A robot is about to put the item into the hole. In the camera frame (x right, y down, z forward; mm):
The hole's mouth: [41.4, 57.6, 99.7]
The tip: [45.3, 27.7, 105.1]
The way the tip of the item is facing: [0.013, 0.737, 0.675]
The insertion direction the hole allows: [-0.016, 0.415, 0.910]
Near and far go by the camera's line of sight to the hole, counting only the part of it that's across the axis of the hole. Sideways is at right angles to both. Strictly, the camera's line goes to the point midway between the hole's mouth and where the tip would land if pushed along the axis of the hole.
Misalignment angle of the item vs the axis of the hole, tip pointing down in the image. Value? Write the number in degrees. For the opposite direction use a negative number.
23.0
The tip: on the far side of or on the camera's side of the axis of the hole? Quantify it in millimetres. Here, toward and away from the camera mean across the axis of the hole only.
far side, 6 mm
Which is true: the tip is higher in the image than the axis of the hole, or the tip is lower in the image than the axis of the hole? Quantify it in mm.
higher, 29 mm
